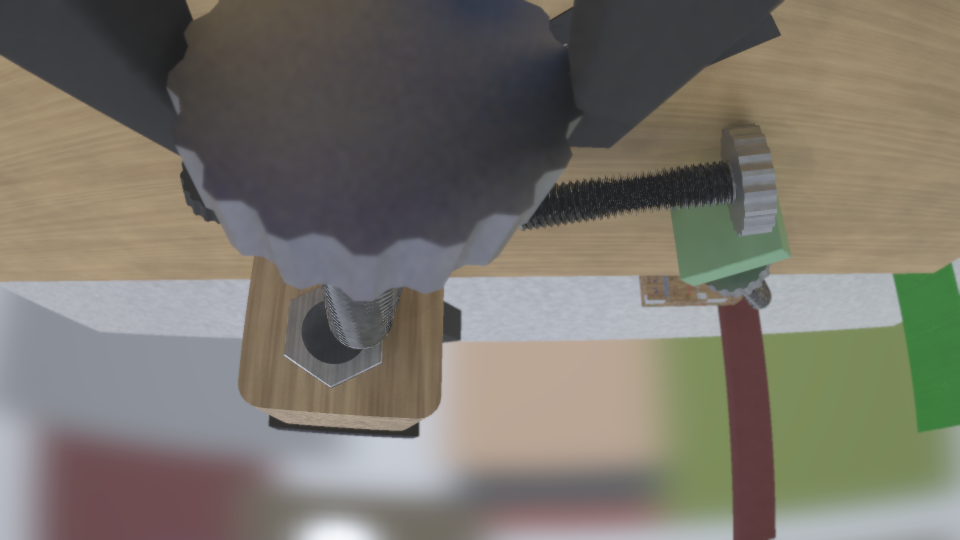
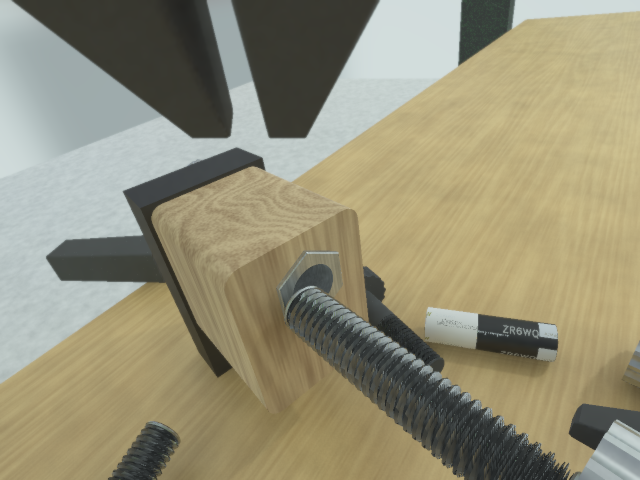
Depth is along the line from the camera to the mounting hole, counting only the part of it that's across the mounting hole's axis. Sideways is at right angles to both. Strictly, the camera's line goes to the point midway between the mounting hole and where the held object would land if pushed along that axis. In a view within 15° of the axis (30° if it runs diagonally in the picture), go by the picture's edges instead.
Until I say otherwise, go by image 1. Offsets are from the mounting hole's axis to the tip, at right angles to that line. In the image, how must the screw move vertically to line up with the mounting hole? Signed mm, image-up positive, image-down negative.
-4.0 mm

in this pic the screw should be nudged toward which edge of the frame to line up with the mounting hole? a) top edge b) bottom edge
b

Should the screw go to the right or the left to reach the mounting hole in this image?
The left

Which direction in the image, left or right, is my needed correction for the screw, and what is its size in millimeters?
Left, 7.7 mm
